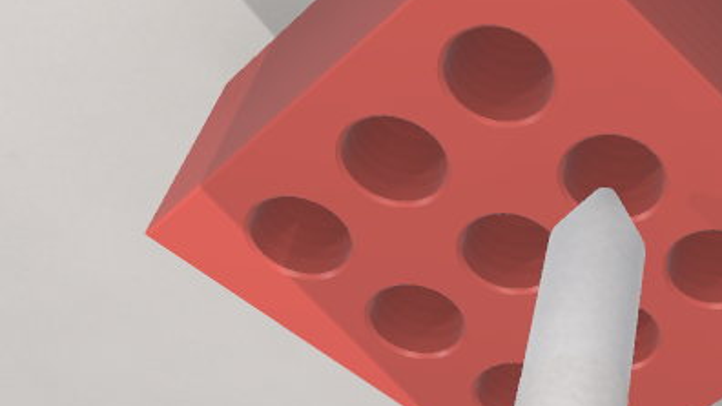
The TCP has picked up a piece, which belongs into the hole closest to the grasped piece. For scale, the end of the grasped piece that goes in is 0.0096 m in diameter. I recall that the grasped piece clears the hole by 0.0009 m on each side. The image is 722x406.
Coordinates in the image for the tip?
(605, 196)
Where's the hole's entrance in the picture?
(613, 180)
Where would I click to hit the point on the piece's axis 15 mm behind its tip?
(590, 290)
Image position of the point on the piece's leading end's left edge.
(594, 194)
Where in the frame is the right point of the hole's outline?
(664, 189)
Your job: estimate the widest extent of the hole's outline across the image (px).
104
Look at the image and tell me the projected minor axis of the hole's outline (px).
82
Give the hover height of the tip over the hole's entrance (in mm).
7.2
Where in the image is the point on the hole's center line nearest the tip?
(607, 220)
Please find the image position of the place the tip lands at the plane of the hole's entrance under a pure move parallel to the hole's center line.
(612, 156)
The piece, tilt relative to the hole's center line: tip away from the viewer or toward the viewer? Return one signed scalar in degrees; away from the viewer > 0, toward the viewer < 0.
0
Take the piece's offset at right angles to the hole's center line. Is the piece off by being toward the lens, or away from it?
Toward the lens, 3.2 mm.
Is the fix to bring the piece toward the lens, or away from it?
Away from the lens, 3.2 mm.
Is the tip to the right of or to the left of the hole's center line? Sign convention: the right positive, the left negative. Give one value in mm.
-0.6
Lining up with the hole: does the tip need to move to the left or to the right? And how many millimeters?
0.6 mm right
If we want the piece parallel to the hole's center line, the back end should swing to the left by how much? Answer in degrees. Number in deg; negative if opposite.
0
